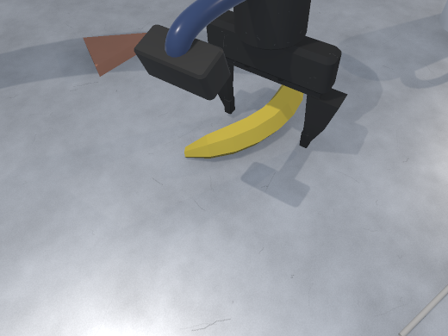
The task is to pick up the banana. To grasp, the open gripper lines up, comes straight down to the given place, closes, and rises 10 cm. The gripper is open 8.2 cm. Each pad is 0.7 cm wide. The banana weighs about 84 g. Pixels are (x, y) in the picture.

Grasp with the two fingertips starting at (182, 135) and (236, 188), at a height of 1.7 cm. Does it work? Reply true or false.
false
